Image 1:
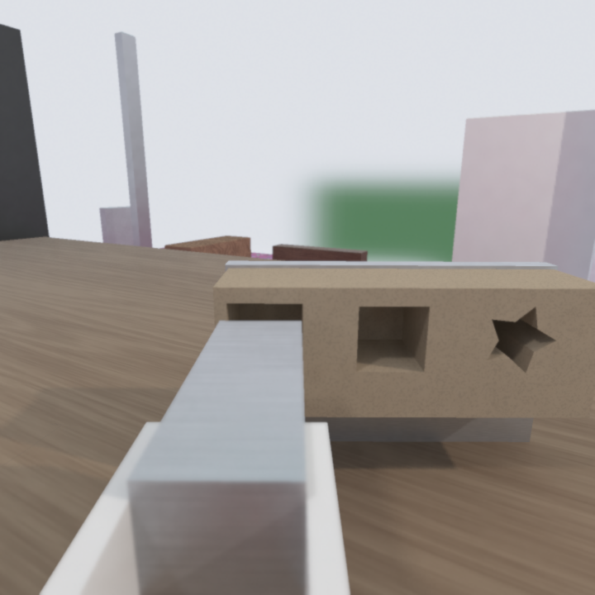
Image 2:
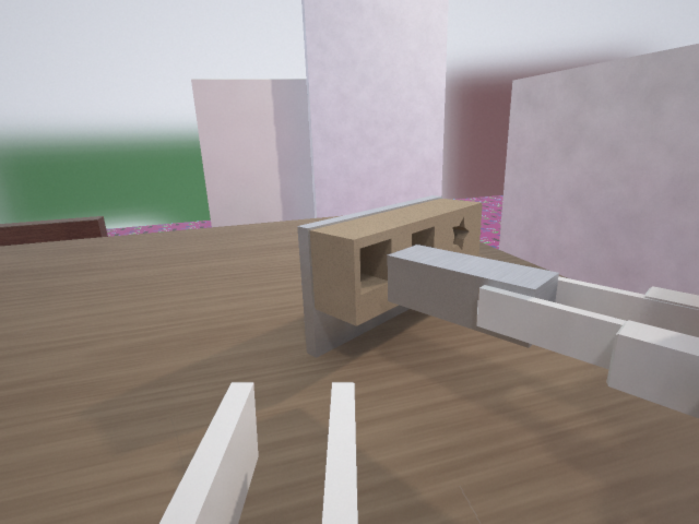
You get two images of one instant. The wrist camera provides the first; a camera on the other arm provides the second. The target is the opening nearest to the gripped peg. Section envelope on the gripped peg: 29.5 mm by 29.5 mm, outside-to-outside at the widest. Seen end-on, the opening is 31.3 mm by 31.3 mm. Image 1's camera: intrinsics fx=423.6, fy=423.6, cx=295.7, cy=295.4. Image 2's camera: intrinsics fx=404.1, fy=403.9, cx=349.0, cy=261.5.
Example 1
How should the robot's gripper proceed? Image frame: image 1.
It's lined up and straight, so push it straight in.
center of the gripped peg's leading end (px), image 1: (261, 359)
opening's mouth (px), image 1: (265, 339)
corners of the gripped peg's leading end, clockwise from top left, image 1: (219, 320), (301, 321), (300, 395), (222, 395)
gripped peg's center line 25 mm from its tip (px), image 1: (254, 390)
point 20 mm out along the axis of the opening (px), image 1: (261, 358)
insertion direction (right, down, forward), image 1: [0.00, -0.25, 0.97]
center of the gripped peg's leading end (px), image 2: (402, 272)
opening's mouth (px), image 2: (376, 266)
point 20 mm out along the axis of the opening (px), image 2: (400, 272)
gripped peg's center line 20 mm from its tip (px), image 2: (429, 279)
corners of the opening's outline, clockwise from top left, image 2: (359, 248), (391, 238), (391, 281), (361, 294)
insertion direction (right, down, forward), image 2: [-0.71, -0.19, 0.68]
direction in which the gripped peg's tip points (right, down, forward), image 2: [-0.71, -0.19, 0.68]
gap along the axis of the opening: 21.6 mm
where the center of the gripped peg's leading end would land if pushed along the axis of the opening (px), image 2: (376, 265)
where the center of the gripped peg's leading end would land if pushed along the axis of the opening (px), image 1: (265, 338)
